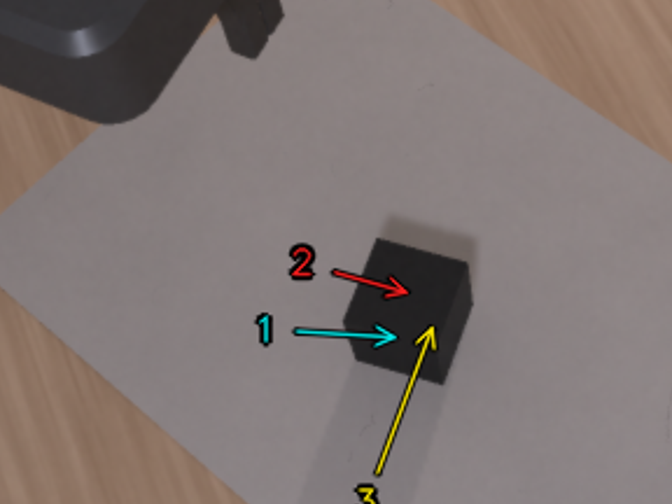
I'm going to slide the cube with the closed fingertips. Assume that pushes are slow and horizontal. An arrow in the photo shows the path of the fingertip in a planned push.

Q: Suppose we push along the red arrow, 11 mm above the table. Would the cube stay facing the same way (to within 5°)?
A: No
